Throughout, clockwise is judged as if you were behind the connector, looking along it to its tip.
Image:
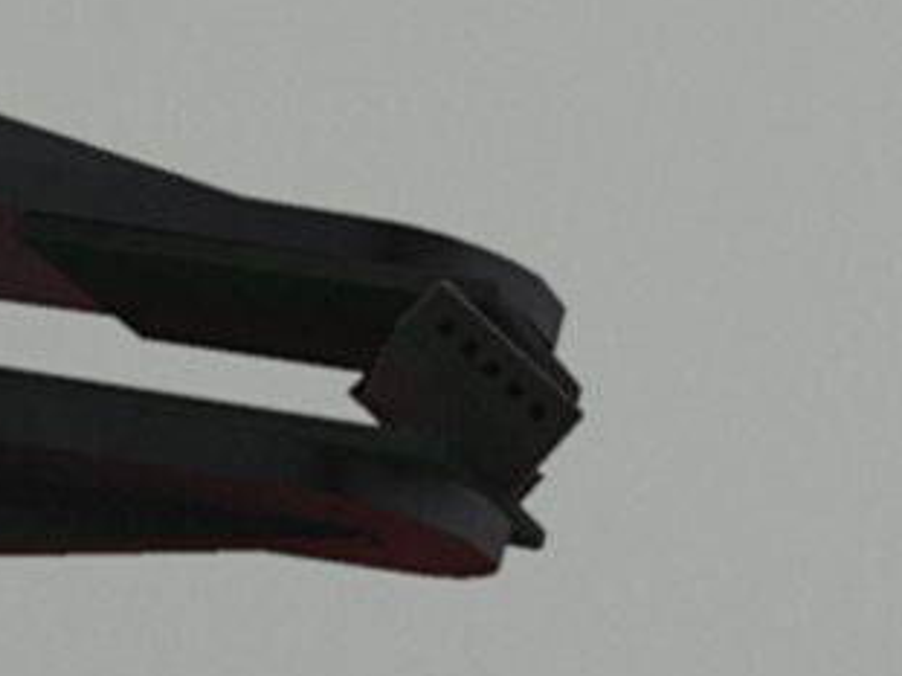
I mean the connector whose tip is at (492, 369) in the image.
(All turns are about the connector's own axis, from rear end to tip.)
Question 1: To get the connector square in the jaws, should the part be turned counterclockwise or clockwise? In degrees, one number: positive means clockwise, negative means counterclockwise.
+28

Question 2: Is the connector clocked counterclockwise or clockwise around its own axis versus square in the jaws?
Counterclockwise
